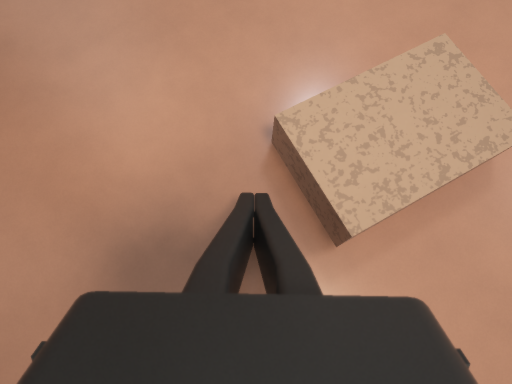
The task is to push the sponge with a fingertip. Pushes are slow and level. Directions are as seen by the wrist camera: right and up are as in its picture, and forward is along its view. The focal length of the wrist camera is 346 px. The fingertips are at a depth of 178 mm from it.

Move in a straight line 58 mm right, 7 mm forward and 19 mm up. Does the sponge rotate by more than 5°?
Yes.

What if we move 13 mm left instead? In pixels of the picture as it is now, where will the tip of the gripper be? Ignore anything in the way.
[228, 213]

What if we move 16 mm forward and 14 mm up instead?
[254, 186]
